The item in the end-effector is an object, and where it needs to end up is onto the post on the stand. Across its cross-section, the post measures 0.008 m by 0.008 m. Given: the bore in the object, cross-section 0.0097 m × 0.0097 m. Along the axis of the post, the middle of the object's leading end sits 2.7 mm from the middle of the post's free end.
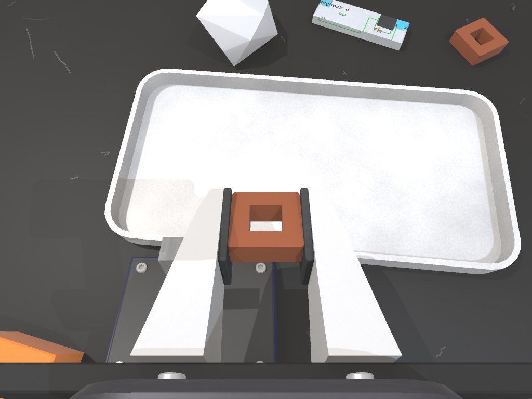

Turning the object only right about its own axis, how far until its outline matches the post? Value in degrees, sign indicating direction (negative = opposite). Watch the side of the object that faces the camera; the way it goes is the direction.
0

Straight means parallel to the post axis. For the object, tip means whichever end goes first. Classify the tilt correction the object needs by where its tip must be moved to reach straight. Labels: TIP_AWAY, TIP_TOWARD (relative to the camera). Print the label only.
TIP_AWAY

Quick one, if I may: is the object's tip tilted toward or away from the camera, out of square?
Toward

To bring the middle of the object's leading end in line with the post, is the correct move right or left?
left

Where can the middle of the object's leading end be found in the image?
[266, 233]

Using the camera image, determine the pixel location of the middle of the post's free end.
[173, 248]

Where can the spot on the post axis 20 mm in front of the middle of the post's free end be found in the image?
[157, 212]

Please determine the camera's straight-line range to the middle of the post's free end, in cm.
11.3 cm

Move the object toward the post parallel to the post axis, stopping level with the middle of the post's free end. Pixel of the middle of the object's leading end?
[266, 238]
